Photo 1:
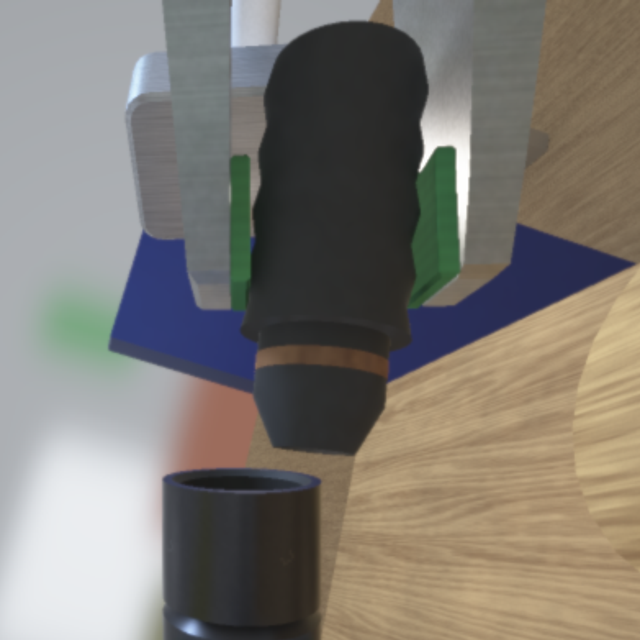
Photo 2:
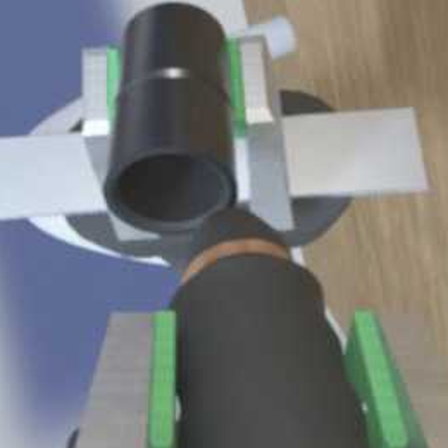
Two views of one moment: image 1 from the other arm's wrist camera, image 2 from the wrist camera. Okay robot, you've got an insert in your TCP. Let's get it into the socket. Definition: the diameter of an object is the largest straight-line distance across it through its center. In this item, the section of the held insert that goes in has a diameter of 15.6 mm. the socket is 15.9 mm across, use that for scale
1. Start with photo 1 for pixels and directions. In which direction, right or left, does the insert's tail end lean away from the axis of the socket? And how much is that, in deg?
Right, 5 degrees
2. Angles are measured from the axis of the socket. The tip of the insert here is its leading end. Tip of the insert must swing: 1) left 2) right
2
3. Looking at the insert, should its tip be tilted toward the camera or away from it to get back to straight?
away
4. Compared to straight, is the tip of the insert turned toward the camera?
Yes
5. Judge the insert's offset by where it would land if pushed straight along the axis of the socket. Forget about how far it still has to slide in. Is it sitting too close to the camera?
Yes
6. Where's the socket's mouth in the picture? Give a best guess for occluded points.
[240, 478]
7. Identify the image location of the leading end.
[313, 451]
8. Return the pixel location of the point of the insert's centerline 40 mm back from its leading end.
[339, 138]
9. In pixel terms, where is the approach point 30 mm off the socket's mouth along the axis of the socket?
[240, 242]
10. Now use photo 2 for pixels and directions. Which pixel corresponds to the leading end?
[229, 232]
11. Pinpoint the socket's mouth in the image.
[170, 194]
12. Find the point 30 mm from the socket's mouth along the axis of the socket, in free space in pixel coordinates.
[165, 407]
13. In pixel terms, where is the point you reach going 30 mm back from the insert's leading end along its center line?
[272, 438]
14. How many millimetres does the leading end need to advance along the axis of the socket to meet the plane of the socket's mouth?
4 mm
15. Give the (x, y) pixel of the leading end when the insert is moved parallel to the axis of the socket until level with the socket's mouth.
[227, 209]
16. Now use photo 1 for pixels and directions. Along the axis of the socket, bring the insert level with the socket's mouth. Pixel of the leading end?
[313, 484]
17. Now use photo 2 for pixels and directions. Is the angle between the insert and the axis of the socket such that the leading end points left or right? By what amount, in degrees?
Left, 6 degrees
